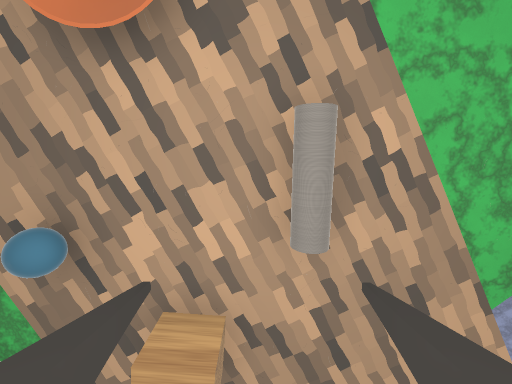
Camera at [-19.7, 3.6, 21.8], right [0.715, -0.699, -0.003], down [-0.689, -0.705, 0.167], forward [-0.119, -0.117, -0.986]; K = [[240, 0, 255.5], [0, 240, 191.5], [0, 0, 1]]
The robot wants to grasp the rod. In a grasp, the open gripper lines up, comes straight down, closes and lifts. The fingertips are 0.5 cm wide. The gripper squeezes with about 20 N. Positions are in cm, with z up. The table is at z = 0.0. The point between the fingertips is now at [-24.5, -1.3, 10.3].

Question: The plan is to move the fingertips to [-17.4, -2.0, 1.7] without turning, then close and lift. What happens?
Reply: It's held firmly, and lifts cleanly.
